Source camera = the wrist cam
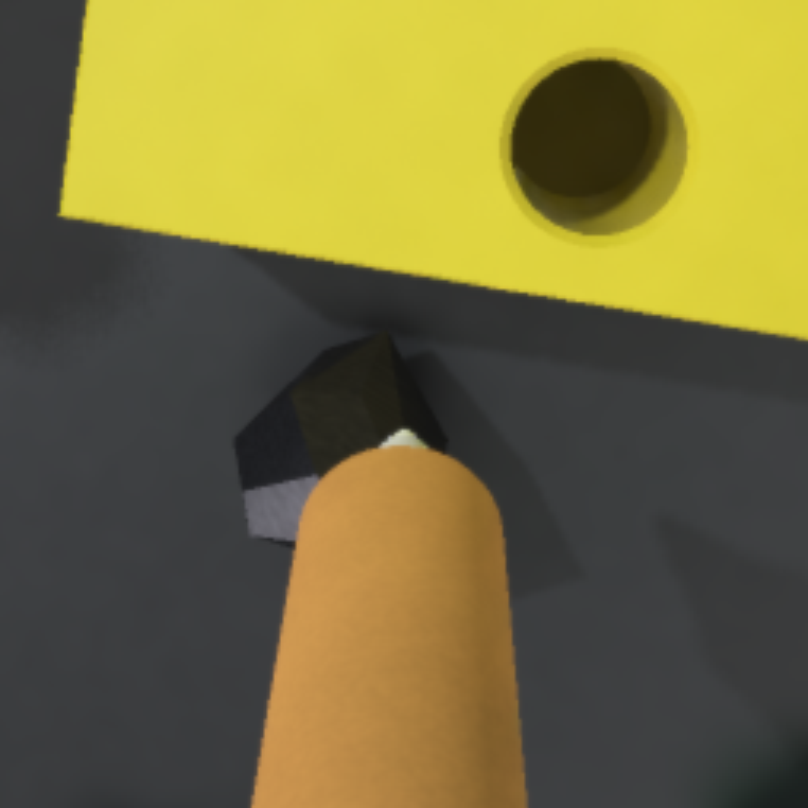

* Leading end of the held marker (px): (404, 437)
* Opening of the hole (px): (599, 148)
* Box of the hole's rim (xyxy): [510, 58, 689, 236]
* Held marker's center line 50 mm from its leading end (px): (394, 694)
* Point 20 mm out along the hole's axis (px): (613, 163)
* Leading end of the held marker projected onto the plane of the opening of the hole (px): (408, 417)
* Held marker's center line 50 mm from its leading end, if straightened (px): (374, 595)

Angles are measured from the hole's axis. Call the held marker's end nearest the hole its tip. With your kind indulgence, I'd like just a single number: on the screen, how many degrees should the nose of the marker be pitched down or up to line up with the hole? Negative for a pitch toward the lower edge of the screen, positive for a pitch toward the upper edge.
-9°

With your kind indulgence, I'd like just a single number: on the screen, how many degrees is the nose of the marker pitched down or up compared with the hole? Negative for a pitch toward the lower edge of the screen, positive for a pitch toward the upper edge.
+9°

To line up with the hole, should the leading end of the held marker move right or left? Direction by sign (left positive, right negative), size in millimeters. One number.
-20

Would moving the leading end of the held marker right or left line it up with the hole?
Right

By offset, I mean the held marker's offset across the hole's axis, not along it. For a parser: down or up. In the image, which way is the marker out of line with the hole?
down

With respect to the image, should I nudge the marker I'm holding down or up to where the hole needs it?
up
